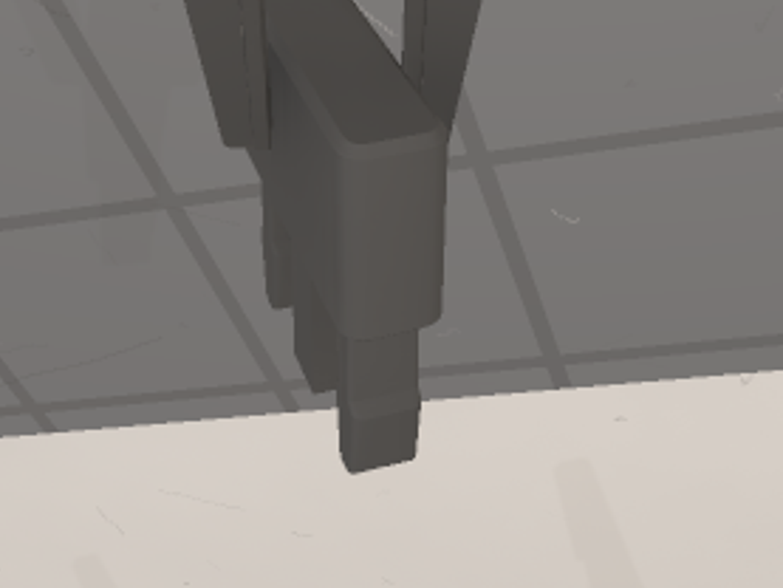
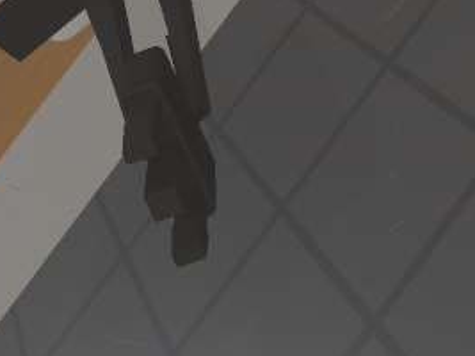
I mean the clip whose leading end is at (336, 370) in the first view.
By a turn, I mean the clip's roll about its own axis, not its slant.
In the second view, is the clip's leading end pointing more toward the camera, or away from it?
Toward
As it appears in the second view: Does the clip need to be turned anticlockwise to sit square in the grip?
Yes
